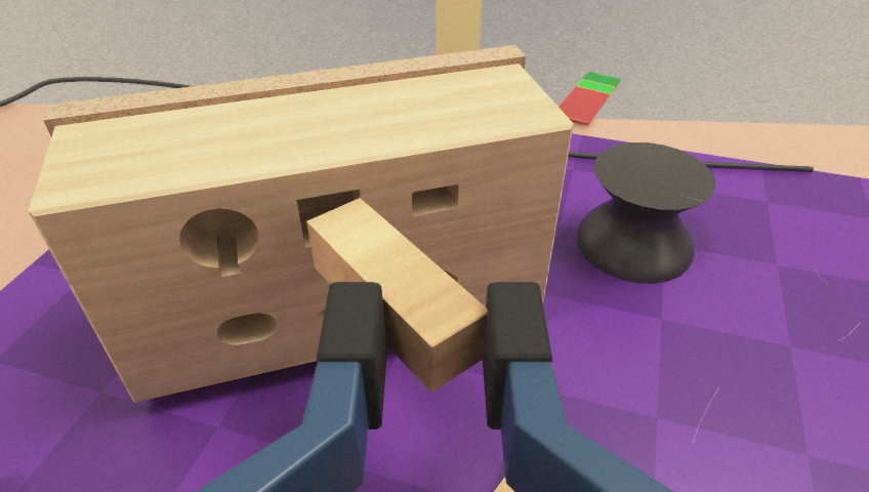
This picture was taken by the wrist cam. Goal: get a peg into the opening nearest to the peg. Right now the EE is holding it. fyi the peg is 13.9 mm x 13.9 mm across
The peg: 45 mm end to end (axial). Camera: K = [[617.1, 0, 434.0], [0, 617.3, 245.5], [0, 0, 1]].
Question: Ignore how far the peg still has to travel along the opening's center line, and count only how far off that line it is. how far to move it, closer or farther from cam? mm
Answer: farther, 1 mm
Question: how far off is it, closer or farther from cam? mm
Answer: closer, 1 mm
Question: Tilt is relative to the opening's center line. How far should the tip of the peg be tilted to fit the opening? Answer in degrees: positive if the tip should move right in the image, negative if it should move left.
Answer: +21°
